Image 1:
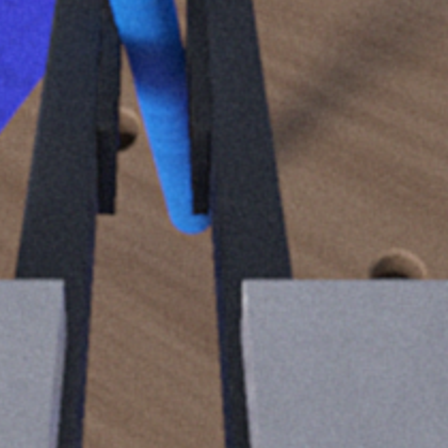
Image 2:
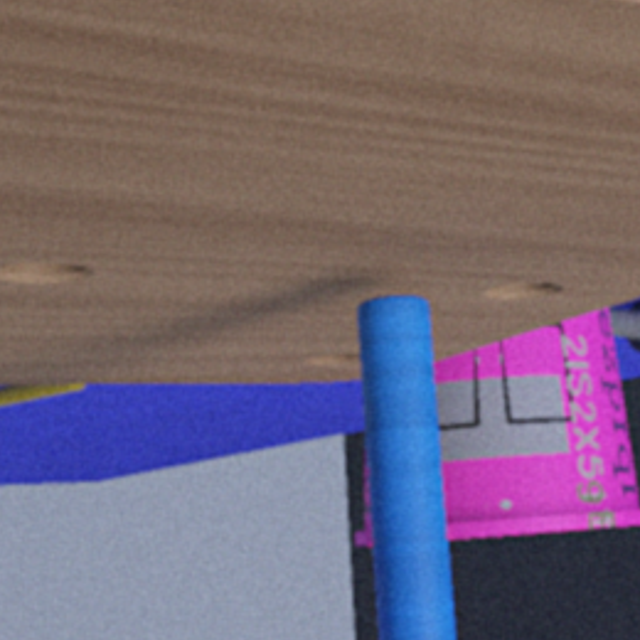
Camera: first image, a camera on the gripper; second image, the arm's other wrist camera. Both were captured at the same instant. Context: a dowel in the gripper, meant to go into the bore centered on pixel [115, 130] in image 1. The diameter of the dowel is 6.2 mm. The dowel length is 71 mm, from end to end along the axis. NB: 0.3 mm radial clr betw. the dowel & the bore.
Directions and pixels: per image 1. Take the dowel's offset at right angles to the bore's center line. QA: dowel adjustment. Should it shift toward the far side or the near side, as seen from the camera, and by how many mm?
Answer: Far side, 17 mm
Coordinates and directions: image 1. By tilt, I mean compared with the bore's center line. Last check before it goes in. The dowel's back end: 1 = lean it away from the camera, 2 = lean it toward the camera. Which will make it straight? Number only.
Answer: 1
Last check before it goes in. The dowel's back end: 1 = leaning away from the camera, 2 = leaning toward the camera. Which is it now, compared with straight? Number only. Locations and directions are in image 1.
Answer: 2
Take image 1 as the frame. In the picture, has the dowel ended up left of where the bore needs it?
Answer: No
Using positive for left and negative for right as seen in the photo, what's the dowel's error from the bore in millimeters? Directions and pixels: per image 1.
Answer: -8 mm
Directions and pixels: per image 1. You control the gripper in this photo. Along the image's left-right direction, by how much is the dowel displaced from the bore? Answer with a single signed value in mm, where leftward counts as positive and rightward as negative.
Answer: -8 mm
